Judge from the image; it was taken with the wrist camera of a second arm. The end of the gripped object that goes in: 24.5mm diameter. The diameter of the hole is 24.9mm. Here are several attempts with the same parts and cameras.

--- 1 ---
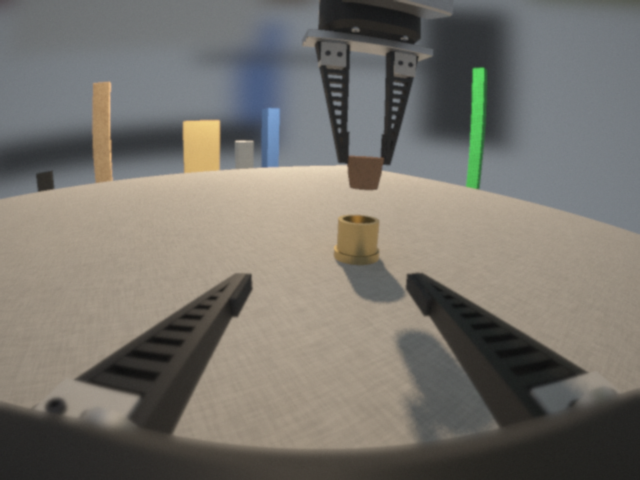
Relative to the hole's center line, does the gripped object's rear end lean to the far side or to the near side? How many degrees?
0°
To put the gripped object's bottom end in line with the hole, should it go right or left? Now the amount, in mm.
Left, 2.1 mm
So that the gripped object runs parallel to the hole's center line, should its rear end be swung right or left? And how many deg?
0°

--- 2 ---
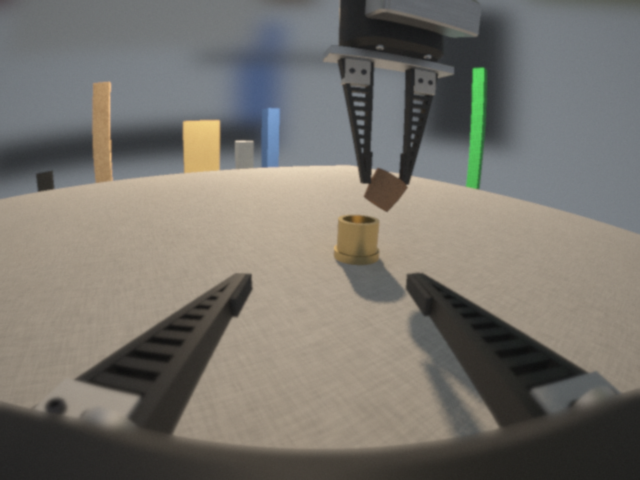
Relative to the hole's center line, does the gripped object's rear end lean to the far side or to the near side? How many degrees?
Far side, 16°
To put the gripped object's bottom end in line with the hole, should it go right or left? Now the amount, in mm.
Left, 11.2 mm
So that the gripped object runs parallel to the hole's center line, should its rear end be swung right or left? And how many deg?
Left, 29°

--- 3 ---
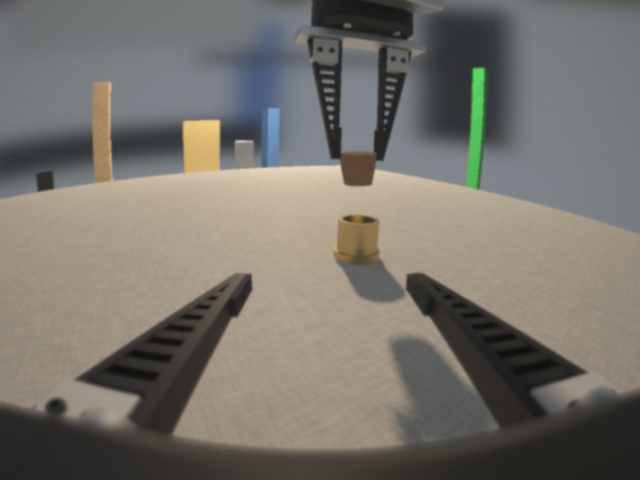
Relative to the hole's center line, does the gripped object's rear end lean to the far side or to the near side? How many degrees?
Near side, 4°
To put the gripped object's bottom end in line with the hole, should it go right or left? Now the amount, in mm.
Right, 2.1 mm
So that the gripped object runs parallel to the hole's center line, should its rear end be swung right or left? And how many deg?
Right, 3°

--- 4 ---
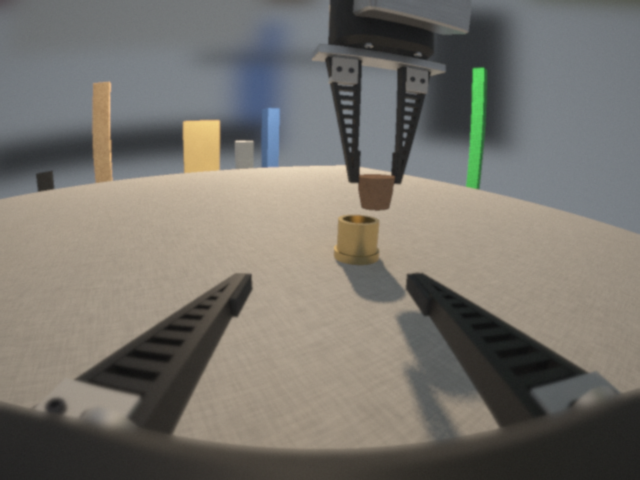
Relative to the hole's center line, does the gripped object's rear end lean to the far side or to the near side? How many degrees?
Near side, 1°
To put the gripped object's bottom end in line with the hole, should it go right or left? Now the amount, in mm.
Left, 11.3 mm
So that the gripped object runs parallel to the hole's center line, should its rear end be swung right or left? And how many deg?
Right, 3°

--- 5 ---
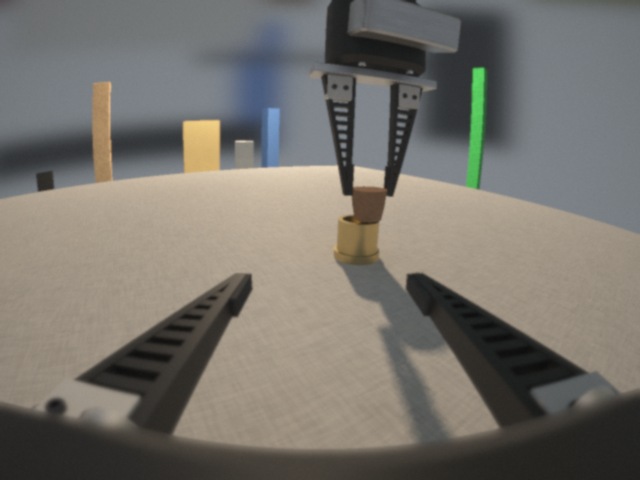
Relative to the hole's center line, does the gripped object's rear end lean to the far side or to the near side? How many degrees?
Near side, 1°
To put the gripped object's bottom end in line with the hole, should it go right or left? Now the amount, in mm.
Left, 6.6 mm
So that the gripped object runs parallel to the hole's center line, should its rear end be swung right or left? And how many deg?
Right, 1°
